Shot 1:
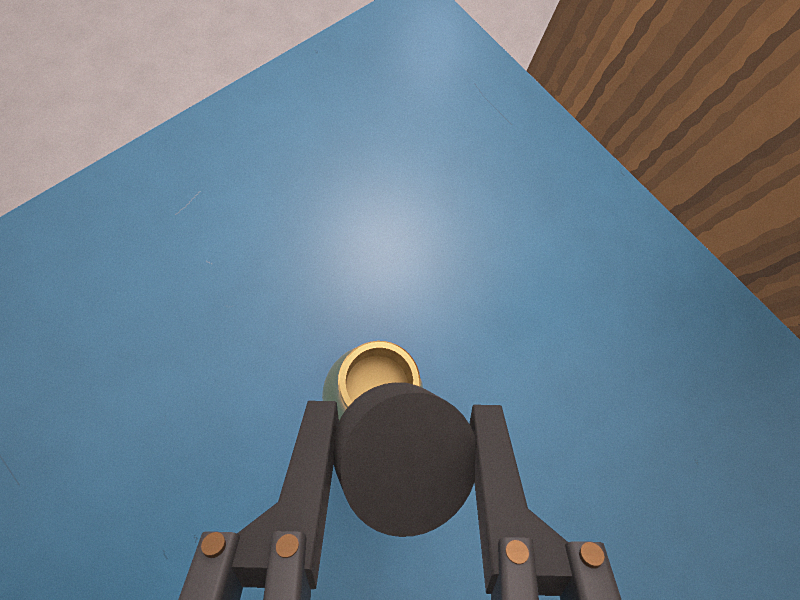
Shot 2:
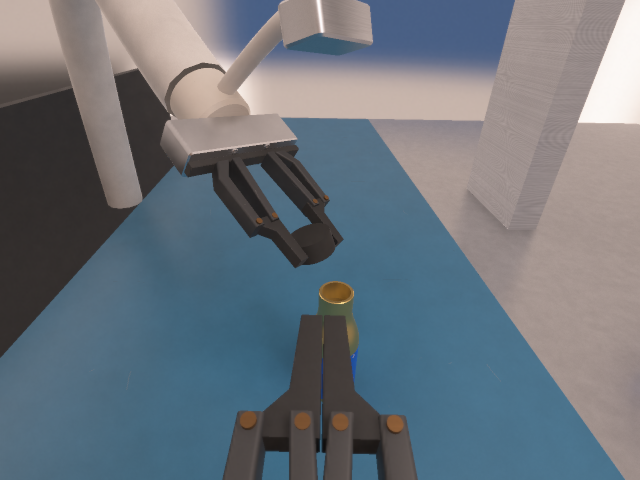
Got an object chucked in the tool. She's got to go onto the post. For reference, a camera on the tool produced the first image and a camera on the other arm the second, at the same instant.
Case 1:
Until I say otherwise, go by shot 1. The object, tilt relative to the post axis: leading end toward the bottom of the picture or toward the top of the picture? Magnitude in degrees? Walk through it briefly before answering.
Leading end at [395, 445]
10 mm back along its center line: [405, 456]
If it were straight, that would be at [398, 445]
The difference has a component of 11.1 px toward the bottom of the picture
At about 4.09 px/mm, that's 11.1 / 4.09 = 2.7 mm
Its tail end leans asin(2.7 / 10) = 16° that way, so its leading end points toward the top of the picture
So: up, 16°
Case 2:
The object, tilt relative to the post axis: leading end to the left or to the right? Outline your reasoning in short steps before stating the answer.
Leading end at [395, 445]
10 mm back along its center line: [405, 456]
If it were straight, that would be at [398, 445]
The difference has a component of 6.6 px to the right
At about 3.89 px/mm, that's 6.6 / 3.89 = 1.7 mm
Its tail end leans asin(1.7 / 10) = 10° that way, so its leading end points to the left
So: left
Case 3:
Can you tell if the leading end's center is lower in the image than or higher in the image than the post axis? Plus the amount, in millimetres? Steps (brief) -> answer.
Leading end at [395, 445], post at [379, 380]
Gap along the axis ≈ 30.5 mm
Pushed straight on, it lands at [387, 445]
Its miss has a component of 64.1 px toward the bottom of the picture
Scale that way ≈ 3.0 px/mm
Offset = 64.1 / 3.0 = 21.4 mm
So: lower, 21.4 mm
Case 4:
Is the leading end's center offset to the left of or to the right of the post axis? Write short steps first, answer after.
Leading end at [395, 445], post at [379, 380]
Gap along the axis ≈ 30.5 mm
Pushed straight on, it lands at [387, 445]
Its miss has a component of 8.4 px to the right
Scale that way ≈ 2.92 px/mm
Offset = 8.4 / 2.92 = 2.9 mm
So: right
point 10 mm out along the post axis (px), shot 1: [381, 377]
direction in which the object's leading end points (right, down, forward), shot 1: [-0.26, 0.00, 0.97]
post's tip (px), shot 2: [336, 291]
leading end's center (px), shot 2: [314, 252]
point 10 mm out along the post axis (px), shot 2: [337, 281]
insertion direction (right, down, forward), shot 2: [-0.03, 0.86, 0.52]
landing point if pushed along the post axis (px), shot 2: [313, 282]
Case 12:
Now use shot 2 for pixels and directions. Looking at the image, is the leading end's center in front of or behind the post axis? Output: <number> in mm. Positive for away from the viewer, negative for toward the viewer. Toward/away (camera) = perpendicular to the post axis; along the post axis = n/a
10.1
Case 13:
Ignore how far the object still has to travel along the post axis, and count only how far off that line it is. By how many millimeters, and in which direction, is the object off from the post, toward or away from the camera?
10.1 mm away from the camera
